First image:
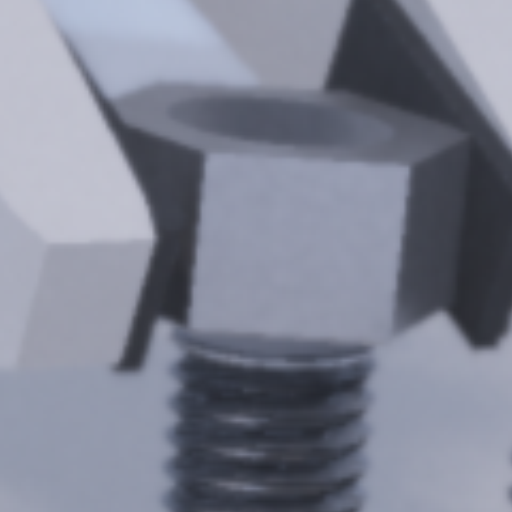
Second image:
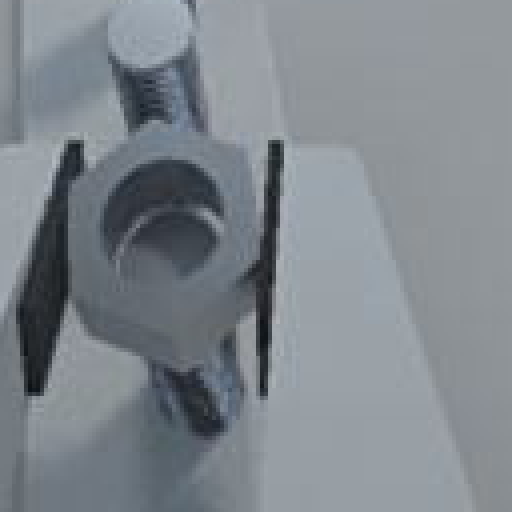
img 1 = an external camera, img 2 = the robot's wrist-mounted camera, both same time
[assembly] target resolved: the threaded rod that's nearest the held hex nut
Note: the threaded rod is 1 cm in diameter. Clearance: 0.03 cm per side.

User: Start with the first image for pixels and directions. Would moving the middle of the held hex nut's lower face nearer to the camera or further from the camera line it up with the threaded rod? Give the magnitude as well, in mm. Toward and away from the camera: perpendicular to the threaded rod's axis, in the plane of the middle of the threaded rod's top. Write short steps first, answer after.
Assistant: The first image: lower end at [261, 297], threaded rod at [274, 331]
The second image: lower end at [174, 262], threaded rod at [171, 261]
Let g be the gap along the axis, d the offset away from the first image's camera, and s the offset to the right in the first image
s ≈ -0.7 mm
In the first image it looks 1.6 mm out along the axis: 0.97 g + 0.23 d = 1.6
In the second image it looks 0.2 mm across the axis (right is positive): -0.75 d - 0.66 s = 0.2
Solving: g = 1.6 mm, d = 0.3 mm
Final answer: Nearer, 0.3 mm
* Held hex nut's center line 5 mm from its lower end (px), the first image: [272, 194]
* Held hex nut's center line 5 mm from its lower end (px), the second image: [167, 237]
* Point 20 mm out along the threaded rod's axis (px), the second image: [147, 162]
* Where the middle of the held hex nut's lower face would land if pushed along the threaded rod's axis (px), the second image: [176, 268]
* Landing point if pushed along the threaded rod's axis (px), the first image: [259, 328]
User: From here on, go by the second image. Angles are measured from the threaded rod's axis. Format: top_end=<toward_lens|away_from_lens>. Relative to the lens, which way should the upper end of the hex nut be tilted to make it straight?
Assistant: top_end=toward_lens
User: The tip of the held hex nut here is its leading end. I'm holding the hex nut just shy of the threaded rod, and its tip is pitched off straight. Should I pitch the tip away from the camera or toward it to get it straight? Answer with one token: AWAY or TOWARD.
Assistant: AWAY
